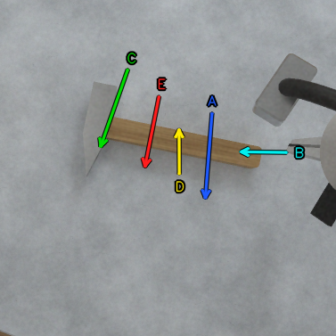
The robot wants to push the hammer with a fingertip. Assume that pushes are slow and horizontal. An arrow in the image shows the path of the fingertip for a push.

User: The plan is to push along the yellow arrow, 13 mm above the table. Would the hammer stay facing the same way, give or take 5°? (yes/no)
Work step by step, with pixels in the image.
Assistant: The push goes from (179, 173) to (179, 130).
In the image, it goes mostly up.
The center of mass is at (106, 124).
The push's line passes right of the center of mass.
Pushing up, right of the center of mass, turns it counterclockwise.
Answer: no
